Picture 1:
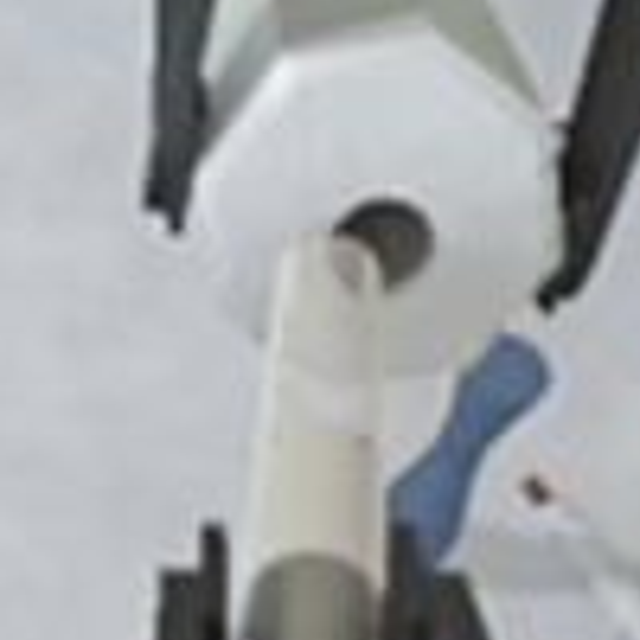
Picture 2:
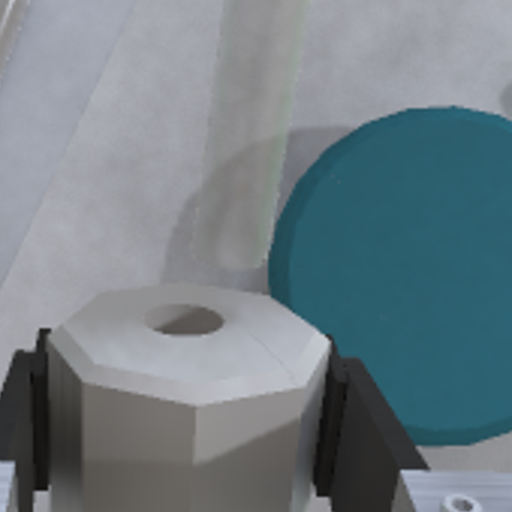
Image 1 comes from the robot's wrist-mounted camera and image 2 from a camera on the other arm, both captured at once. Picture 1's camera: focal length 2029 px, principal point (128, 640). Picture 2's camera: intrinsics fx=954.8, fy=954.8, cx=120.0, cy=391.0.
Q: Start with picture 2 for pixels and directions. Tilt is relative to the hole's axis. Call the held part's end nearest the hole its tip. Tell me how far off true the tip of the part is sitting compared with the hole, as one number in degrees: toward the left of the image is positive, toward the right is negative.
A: 4°
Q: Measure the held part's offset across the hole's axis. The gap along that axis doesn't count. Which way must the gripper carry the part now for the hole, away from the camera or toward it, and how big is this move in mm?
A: Toward the camera, 2.2 mm.
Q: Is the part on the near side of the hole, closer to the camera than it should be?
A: No
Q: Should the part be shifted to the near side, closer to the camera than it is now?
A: Yes
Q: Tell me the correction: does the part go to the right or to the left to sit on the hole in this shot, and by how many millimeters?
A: To the left, 6.3 millimeters
